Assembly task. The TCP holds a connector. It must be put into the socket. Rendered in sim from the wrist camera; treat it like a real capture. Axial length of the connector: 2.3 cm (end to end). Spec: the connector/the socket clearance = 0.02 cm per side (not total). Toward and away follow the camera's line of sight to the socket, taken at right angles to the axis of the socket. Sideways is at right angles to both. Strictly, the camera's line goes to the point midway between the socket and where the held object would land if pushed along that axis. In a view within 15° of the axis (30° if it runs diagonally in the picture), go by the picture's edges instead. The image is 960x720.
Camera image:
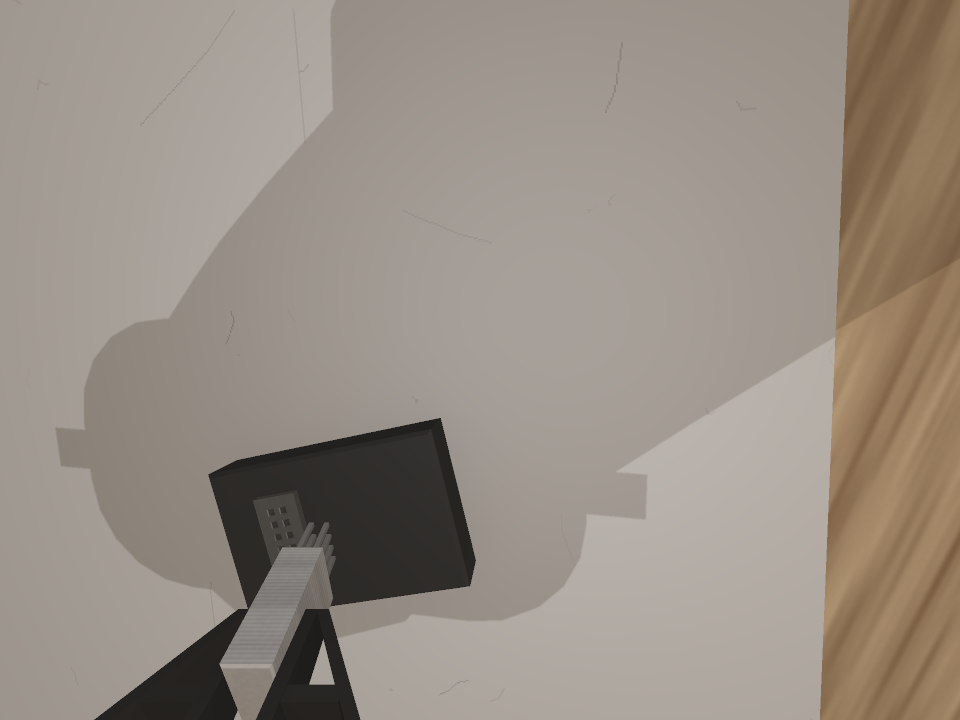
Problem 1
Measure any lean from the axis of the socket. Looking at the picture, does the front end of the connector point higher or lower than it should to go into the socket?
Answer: higher

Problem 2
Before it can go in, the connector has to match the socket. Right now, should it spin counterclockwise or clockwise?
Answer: counterclockwise

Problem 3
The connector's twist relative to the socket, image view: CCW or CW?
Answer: CW

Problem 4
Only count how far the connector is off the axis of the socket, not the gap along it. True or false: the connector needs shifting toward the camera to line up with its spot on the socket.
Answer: False

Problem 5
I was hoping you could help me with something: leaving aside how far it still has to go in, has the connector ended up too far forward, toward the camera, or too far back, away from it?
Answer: forward

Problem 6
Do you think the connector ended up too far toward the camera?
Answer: Yes
